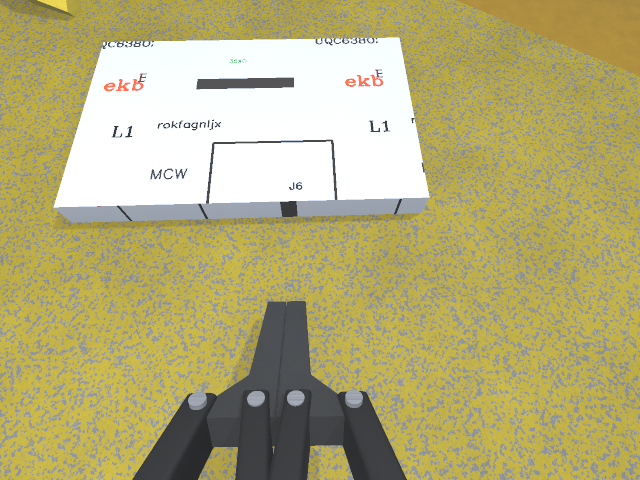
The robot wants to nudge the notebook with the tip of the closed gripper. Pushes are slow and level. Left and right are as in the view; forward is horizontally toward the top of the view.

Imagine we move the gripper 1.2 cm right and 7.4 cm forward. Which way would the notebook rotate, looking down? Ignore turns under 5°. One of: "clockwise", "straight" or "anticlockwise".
anticlockwise
